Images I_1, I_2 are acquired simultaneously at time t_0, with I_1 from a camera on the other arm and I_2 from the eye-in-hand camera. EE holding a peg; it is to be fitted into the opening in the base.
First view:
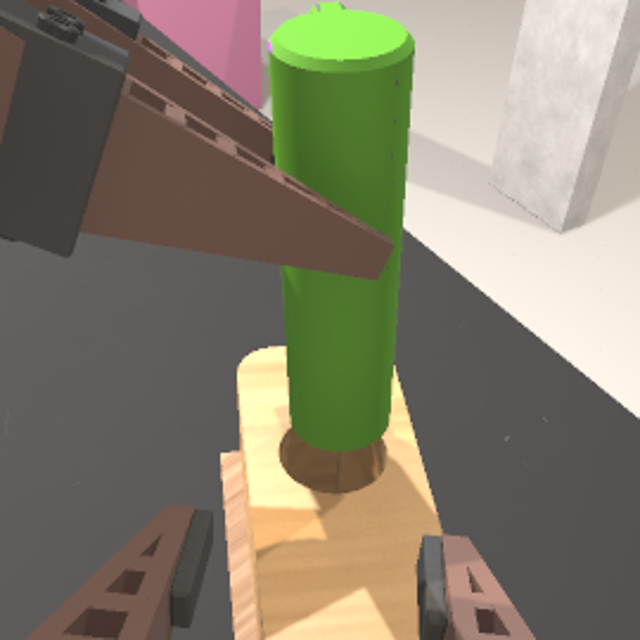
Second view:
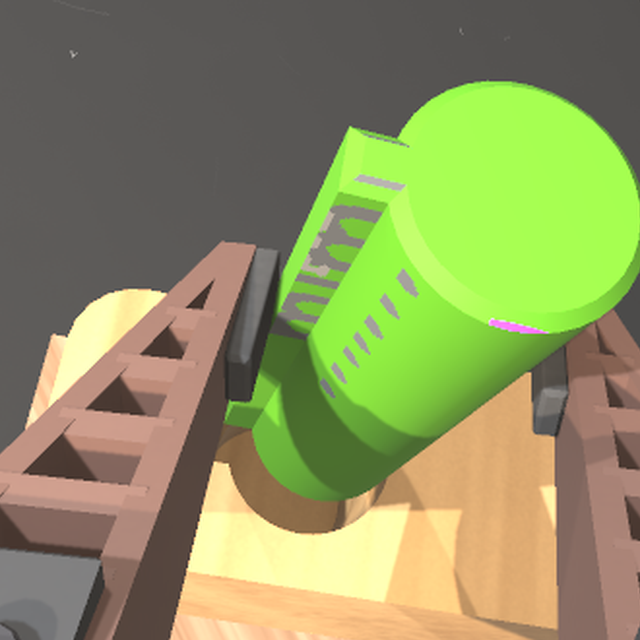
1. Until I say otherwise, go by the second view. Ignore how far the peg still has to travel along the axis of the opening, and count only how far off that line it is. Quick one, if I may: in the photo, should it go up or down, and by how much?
Down, 0.9 mm
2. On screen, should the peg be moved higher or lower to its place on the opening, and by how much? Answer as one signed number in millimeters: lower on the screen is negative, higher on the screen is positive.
-0.9 mm
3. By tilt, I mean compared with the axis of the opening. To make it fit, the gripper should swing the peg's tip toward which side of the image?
Left
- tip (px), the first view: (340, 419)
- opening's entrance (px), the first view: (333, 452)
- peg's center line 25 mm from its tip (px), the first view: (340, 323)
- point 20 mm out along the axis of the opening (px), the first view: (338, 384)
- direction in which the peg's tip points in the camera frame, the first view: [0.00, 0.66, 0.75]
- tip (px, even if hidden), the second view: (327, 424)
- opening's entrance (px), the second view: (310, 449)
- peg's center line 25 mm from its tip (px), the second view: (369, 376)
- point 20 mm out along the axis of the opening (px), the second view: (344, 410)
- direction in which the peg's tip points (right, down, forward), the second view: [-0.28, 0.39, 0.88]
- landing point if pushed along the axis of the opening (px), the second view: (311, 443)
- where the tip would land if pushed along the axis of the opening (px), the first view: (337, 451)
